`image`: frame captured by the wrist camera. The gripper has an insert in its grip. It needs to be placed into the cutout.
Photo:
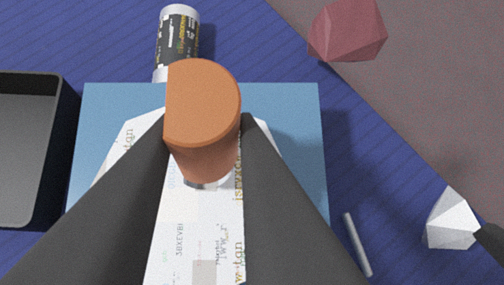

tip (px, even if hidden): [204, 151]
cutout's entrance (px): [203, 157]
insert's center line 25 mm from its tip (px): [201, 136]
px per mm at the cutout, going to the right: 1.7
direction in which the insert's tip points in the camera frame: [0.00, 0.35, 0.94]
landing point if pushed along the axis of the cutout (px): [206, 160]

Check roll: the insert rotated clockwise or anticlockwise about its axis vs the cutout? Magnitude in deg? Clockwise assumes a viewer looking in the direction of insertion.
0°

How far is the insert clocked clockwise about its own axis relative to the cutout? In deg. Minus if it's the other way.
0

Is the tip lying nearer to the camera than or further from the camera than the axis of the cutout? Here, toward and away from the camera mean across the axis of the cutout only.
nearer

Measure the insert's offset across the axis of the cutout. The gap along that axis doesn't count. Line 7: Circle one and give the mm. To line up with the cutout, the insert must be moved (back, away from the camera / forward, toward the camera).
Back, away from the camera, 2.0 mm

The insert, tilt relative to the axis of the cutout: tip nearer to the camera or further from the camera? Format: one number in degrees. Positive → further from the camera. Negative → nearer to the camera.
0
